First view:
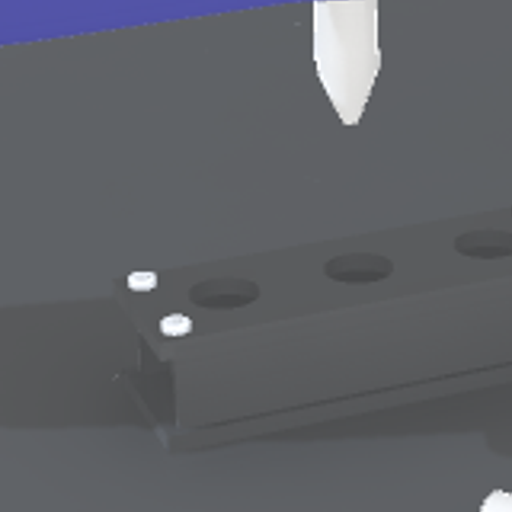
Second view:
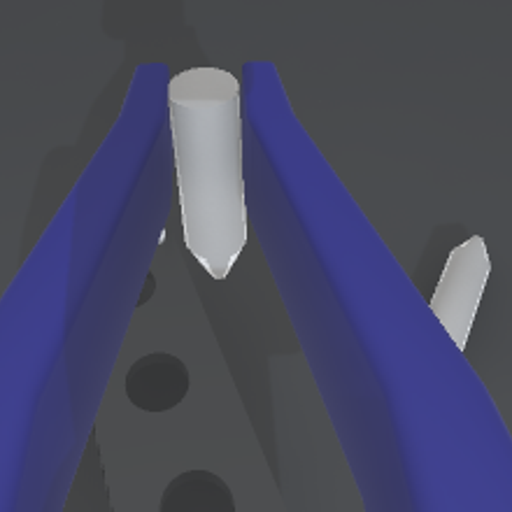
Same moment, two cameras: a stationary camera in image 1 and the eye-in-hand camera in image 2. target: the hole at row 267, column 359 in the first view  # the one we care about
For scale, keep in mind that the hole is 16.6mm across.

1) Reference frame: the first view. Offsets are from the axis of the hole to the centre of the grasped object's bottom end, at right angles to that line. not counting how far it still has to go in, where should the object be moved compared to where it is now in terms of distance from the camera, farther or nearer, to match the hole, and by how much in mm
farther, 16 mm

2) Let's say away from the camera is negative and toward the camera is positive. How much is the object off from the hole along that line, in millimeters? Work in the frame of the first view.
+16 mm

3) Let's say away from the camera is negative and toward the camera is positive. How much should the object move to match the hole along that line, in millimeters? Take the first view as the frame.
-16 mm

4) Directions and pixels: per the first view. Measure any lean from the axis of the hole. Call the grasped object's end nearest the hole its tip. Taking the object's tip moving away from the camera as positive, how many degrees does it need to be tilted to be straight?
3°

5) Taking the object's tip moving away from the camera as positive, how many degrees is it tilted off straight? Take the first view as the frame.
-3°
